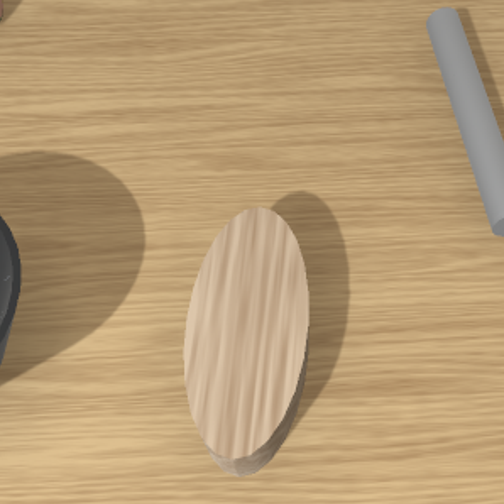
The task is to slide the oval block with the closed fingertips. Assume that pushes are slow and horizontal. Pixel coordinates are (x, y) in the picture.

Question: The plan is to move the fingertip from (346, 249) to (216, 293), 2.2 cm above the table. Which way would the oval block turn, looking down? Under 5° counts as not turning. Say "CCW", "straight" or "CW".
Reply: CCW
